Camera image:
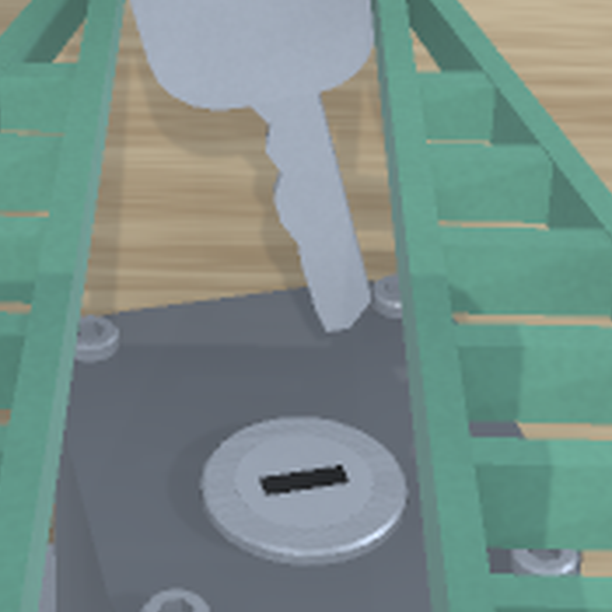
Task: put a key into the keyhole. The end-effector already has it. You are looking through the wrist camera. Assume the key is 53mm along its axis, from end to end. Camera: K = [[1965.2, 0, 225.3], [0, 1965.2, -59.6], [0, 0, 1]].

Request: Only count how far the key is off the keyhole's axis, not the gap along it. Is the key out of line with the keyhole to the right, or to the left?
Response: right
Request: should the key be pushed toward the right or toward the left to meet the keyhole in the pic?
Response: toward the left
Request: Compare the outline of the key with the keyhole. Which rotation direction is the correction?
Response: Counterclockwise
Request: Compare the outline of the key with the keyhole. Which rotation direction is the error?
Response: Clockwise
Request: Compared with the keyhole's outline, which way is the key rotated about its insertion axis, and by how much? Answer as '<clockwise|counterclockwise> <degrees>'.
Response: clockwise 15
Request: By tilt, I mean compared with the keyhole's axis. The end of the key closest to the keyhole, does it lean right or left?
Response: It leans right.
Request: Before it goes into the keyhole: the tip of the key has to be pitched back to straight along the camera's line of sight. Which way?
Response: Toward the lens
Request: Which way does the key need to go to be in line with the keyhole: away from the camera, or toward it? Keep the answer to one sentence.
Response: It needs to go toward the camera.
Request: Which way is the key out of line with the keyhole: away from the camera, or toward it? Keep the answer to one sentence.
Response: It is out of line away from the camera.
